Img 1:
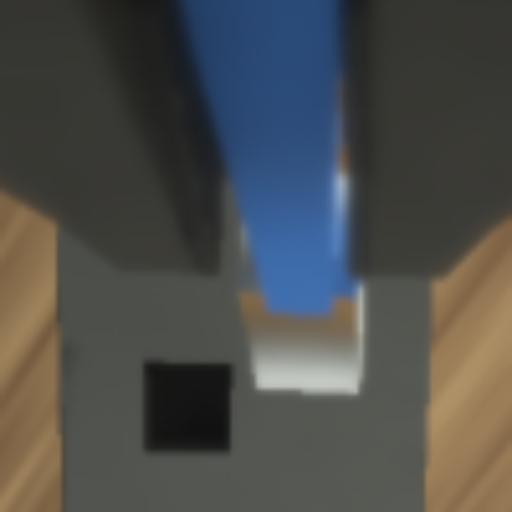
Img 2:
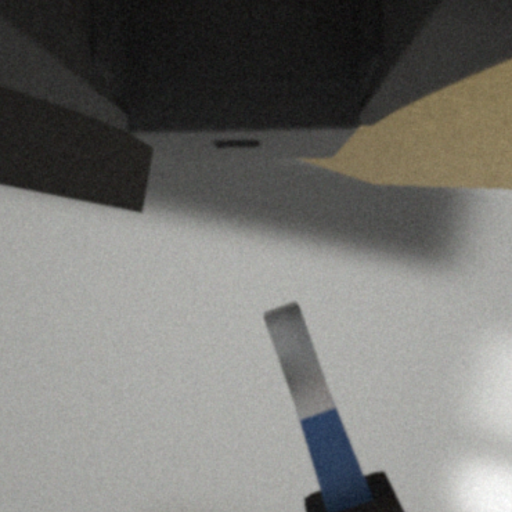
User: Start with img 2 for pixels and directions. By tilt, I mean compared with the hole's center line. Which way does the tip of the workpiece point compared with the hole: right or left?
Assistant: Left
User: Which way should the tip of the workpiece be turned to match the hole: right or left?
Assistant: Right
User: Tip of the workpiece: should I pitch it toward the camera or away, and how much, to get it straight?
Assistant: Toward, 3.9°
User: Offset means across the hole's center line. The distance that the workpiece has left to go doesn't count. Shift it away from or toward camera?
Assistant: Toward
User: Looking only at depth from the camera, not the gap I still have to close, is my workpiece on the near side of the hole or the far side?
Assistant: It's on the far side.
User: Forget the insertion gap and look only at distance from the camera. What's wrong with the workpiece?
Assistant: Too far from the camera.
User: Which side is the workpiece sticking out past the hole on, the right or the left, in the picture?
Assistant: right
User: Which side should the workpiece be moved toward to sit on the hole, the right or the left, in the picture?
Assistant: left
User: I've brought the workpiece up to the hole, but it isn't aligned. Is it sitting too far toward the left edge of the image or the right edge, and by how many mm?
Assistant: The right edge, 6.3 mm
